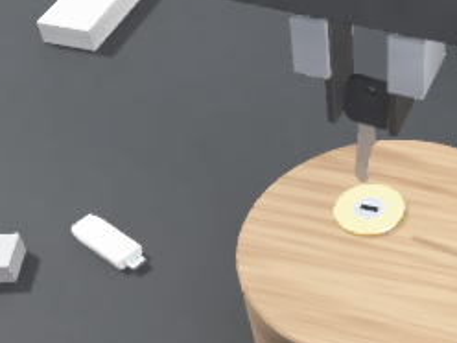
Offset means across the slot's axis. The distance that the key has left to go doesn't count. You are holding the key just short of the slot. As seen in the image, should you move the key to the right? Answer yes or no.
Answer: Yes

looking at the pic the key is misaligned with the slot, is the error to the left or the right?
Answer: to the left

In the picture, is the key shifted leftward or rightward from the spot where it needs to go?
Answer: It's shifted leftward.

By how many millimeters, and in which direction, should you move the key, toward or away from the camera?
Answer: 3 mm away from the camera

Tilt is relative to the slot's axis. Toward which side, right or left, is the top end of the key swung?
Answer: right

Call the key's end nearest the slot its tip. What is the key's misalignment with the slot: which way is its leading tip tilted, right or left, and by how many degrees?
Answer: Left, 9 degrees
